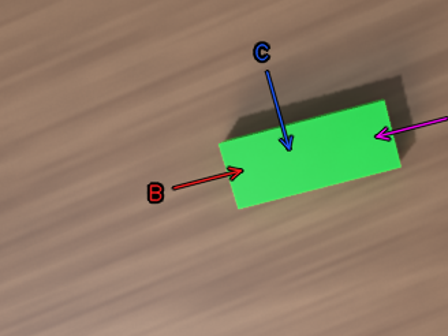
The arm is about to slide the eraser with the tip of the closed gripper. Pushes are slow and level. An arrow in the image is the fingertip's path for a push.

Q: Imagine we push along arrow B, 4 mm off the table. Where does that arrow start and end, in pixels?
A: From (173, 188) to (240, 170)

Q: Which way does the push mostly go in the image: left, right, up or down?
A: right

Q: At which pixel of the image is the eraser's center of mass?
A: (311, 153)

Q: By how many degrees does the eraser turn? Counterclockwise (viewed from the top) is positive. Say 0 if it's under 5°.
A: 0
